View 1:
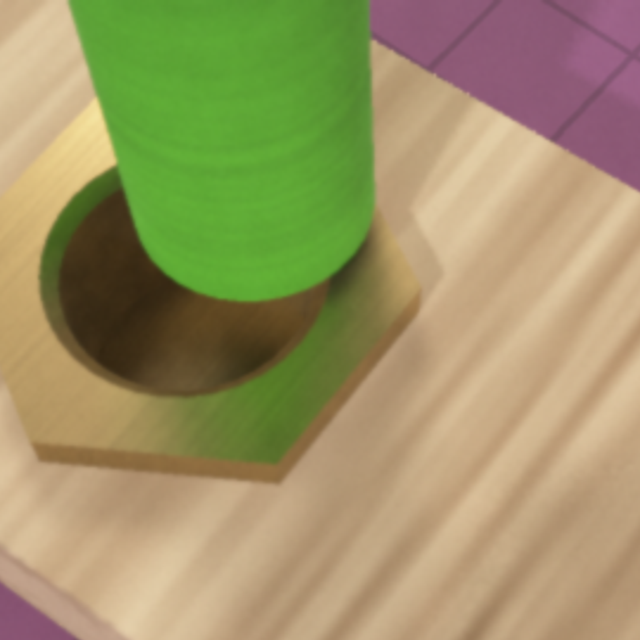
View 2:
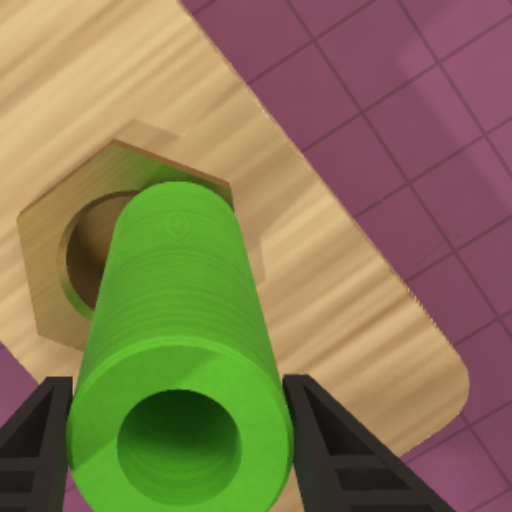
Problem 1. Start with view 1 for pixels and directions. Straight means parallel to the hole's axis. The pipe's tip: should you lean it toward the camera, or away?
away

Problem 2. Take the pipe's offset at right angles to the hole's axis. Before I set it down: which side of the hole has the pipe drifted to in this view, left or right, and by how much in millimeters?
Right, 9 millimeters

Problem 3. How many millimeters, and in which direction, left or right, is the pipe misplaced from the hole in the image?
9 mm, right

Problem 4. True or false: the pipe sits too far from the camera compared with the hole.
True
